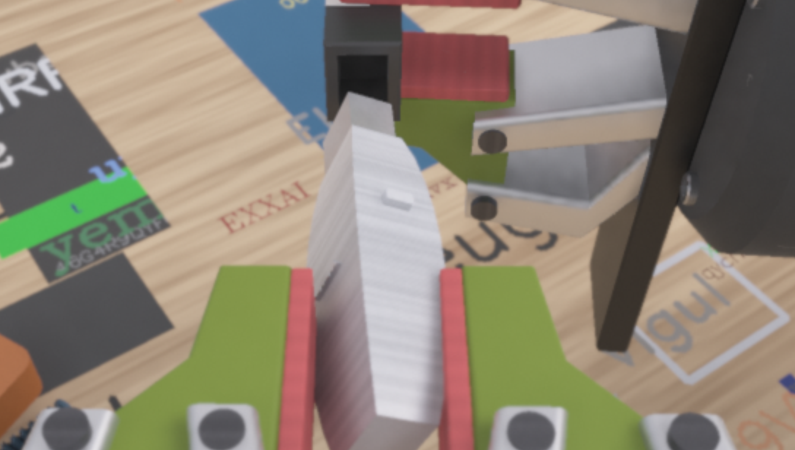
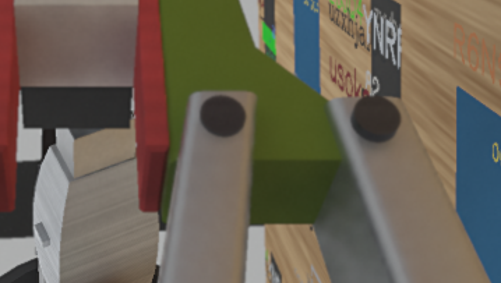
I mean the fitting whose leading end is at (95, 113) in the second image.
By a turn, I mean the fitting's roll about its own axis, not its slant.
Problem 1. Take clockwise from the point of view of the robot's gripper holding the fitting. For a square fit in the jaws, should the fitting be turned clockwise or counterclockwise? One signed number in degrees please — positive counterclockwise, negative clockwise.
24

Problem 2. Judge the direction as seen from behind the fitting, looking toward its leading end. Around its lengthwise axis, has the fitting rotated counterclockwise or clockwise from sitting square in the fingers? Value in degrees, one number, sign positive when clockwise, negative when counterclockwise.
24

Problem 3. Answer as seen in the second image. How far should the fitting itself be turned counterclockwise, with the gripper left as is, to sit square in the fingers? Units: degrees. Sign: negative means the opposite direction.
-24

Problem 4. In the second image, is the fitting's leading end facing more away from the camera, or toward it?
toward

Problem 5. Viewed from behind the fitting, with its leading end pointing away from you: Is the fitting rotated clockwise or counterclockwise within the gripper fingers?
clockwise
